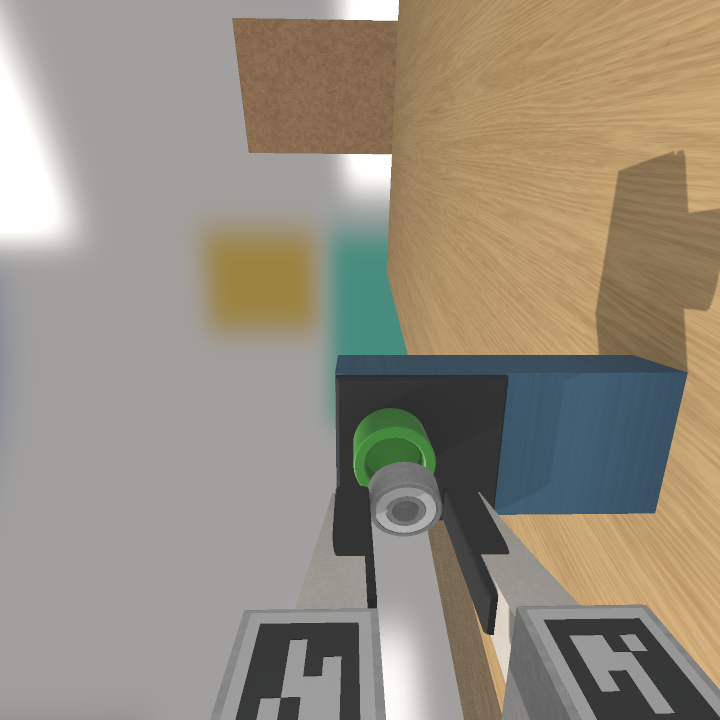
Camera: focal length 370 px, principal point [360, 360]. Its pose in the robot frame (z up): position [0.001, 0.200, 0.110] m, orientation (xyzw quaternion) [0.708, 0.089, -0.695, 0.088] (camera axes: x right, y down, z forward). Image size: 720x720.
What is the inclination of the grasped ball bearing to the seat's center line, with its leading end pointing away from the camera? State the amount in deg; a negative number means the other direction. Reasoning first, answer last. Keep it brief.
If it were straight, the grasped ball bearing would be seen about 34° from end-on
It's seen about 45° from end-on
Its rear end leans 45 - 34 = 11° away from the camera, so its leading end points toward the camera
=> -11

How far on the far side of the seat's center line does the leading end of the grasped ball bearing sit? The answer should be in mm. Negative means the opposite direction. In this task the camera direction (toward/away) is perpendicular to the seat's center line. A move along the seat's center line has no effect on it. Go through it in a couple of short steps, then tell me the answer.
Leading end at [402, 488], seat at [394, 465]
Gap along the axis ≈ 16.6 mm
Pushed straight in, it lands at [394, 455]
Its miss has a component of 9.9 px toward the camera
Scale that way ≈ 3.1 px/mm
Offset = 9.9 / 3.1 = 3.2 mm
=> -3.2

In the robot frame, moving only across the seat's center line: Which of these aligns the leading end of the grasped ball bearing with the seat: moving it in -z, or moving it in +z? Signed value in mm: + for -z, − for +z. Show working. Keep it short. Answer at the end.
Move right ≈ -0.6 mm, along [0.00, 0.22, -0.98]
Move away from the camera ≈ 3.2 mm, along [0.00, -0.98, -0.22]
z: -0.6 × -0.98 + 3.2 × -0.22 = -0.1 mm
=> 0.1

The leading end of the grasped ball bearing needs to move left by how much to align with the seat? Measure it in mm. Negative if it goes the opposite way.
0.6

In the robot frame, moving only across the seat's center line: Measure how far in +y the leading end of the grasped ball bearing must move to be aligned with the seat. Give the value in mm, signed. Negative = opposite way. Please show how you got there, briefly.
Move right ≈ -0.6 mm, along [0.00, 0.22, -0.98]
Move away from the camera ≈ 3.2 mm, along [0.00, -0.98, -0.22]
y: -0.6 × 0.22 + 3.2 × -0.98 = -3.3 mm
=> -3.3

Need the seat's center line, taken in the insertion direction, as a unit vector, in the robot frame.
[-1.00, 0.00, 0.00]

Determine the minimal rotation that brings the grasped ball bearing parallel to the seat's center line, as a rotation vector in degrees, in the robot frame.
[0, 0, 11]

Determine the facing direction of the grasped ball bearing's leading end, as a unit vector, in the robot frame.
[-0.98, 0.19, -0.01]
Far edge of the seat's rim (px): [400, 490]
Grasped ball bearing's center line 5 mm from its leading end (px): [404, 504]
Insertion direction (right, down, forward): [-0.02, -0.25, 0.97]
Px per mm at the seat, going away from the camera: 3.1
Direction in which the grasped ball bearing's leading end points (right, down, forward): [-0.01, -0.42, 0.91]
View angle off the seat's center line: 31°
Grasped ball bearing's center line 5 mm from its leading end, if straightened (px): [405, 501]
